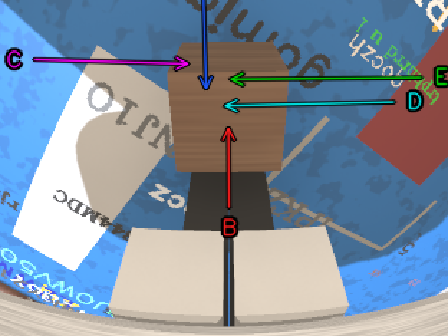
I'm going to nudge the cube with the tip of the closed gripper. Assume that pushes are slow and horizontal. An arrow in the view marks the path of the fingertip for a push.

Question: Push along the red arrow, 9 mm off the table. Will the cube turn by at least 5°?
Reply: No
